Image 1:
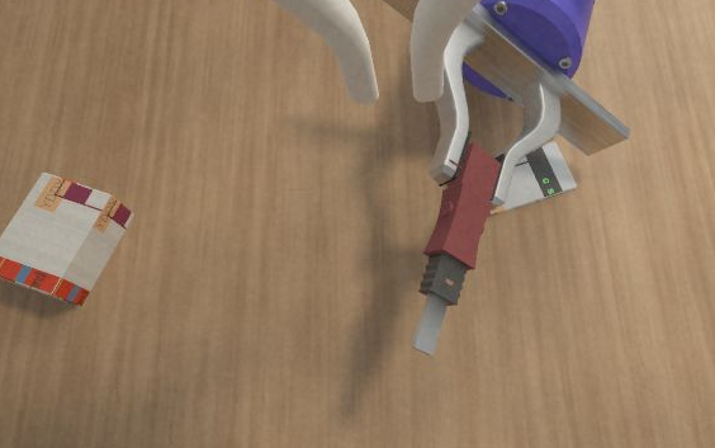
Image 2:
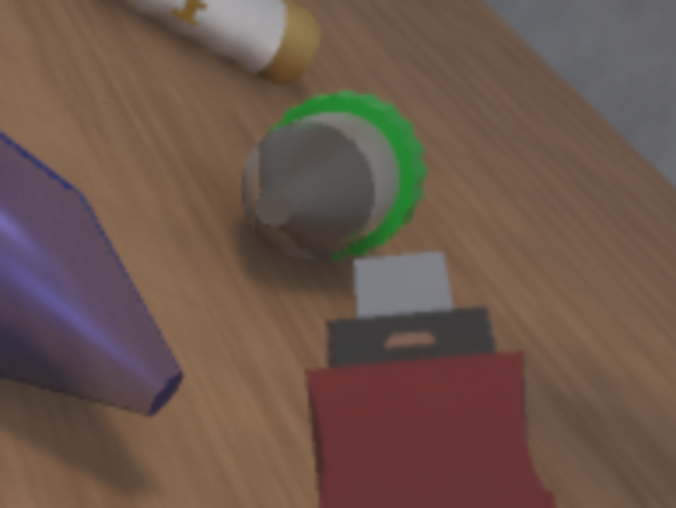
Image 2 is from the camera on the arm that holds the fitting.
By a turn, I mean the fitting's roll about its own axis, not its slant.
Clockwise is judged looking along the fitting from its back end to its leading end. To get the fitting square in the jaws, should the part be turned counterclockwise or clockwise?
clockwise

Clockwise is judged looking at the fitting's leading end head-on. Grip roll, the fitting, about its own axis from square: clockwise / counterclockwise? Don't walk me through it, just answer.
clockwise

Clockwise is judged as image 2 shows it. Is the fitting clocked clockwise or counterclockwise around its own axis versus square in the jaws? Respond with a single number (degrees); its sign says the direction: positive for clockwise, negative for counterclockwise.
-6.8

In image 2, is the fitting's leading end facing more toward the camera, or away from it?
away

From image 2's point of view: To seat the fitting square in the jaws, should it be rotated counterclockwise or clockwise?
clockwise
